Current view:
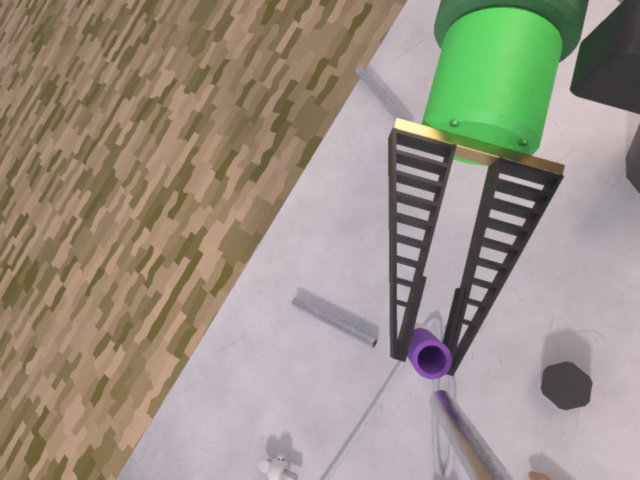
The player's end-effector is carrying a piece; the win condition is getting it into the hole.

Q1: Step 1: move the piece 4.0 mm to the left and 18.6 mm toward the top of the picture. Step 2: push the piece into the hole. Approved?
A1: Yes. It's already straight, so go ahead.
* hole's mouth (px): (431, 359)
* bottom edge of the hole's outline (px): (432, 374)
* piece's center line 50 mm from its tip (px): (475, 455)
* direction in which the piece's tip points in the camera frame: [0.05, 0.02, 1.00]
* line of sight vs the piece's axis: 22.2 degrees
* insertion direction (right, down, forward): [0.05, 0.02, 1.00]
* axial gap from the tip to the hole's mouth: 0.4 mm
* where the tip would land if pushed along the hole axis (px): (441, 402)
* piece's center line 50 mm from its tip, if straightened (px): (475, 454)
